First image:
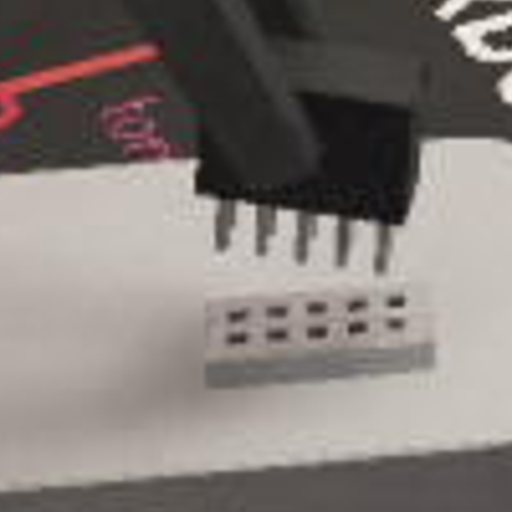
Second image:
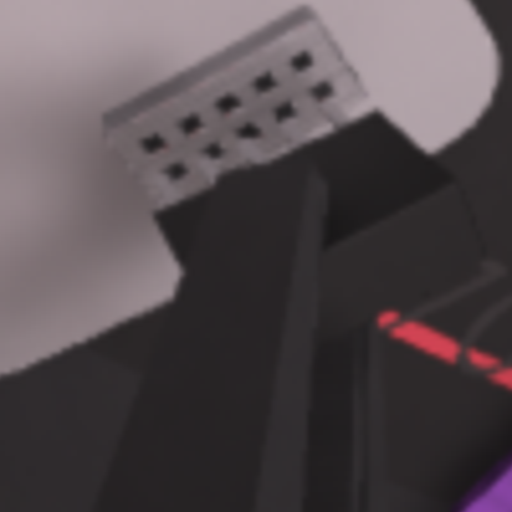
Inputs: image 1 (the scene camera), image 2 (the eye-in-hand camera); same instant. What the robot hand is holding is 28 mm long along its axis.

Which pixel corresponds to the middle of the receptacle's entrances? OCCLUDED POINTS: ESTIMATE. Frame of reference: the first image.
[317, 319]
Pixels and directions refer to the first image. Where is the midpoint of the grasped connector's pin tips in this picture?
[305, 248]
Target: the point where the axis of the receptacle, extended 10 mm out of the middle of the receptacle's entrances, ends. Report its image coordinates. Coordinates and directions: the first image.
[308, 256]
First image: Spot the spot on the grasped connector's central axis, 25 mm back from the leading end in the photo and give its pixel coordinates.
[313, 84]
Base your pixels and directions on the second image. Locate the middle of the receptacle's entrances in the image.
[239, 119]
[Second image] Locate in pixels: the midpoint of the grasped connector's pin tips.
[252, 161]
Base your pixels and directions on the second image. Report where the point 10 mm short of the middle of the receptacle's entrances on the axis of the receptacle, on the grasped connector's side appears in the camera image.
[257, 162]
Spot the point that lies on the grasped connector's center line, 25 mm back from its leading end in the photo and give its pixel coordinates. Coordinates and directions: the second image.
[343, 270]
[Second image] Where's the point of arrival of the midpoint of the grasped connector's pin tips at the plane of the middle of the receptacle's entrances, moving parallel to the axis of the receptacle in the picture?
[233, 115]
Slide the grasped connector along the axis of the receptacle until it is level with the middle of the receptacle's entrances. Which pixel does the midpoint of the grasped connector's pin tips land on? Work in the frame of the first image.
[315, 315]
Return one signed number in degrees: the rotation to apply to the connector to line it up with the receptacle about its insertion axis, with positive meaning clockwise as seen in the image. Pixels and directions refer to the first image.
-11
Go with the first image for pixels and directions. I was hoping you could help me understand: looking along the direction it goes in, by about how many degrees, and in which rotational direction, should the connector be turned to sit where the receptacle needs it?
11° counterclockwise
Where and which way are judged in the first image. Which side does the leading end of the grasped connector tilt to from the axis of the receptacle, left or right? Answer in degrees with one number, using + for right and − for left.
-9
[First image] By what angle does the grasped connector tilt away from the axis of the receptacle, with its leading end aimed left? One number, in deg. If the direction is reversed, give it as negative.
+9
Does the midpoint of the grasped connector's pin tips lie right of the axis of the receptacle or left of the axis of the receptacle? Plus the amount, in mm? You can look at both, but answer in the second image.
Left, 0.4 mm
